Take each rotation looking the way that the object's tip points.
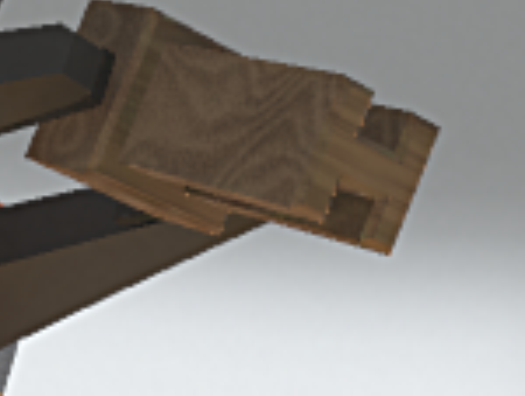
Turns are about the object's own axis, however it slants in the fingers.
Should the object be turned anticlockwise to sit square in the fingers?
yes
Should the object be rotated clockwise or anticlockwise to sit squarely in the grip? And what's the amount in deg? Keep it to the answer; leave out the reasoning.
6° anticlockwise
